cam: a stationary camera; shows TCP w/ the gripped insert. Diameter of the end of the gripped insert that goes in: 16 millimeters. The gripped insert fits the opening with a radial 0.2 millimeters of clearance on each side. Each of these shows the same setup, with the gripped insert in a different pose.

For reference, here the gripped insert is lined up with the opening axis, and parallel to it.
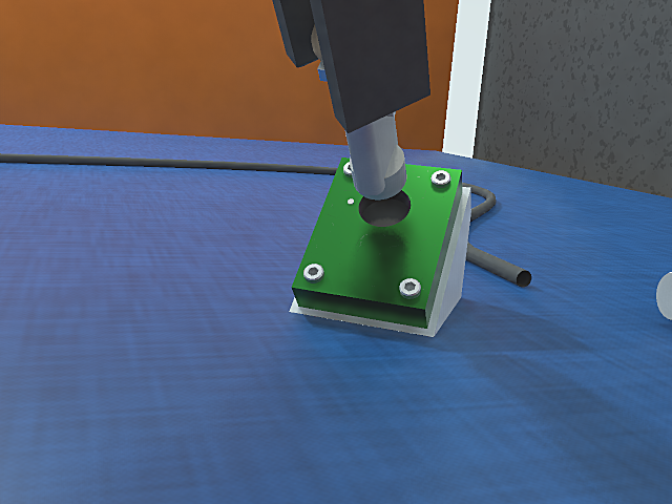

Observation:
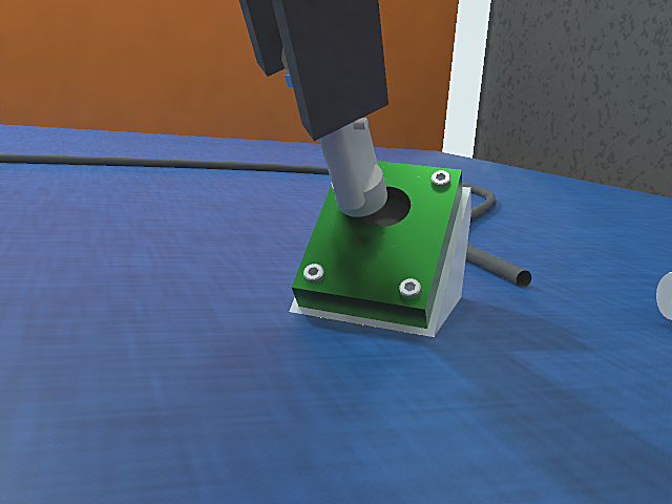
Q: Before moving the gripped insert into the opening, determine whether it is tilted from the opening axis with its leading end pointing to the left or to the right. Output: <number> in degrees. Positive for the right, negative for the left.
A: 3

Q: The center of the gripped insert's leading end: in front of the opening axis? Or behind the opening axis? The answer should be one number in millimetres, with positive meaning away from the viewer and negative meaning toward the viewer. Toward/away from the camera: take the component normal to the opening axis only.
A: 2.5

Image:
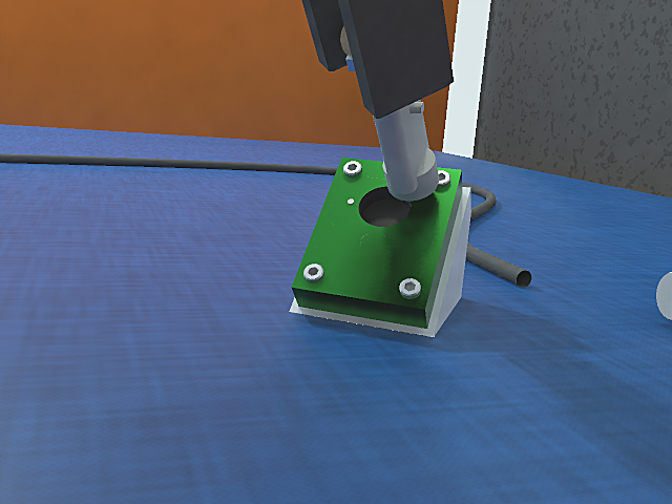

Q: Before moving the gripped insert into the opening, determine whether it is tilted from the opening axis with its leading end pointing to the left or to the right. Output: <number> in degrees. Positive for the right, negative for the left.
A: 4

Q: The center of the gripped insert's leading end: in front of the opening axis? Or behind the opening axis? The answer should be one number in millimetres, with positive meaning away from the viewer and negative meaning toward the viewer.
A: 4.0

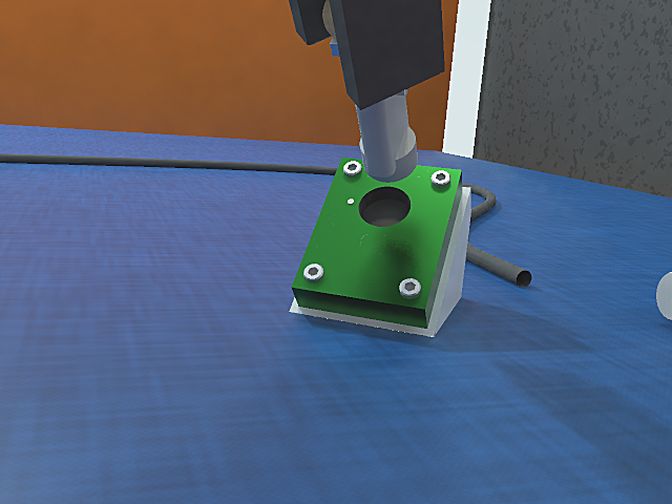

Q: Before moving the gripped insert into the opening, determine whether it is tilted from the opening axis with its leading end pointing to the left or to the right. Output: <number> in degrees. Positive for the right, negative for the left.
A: 0

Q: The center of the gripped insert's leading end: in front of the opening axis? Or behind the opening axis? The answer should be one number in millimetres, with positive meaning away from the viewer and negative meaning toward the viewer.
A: 1.2
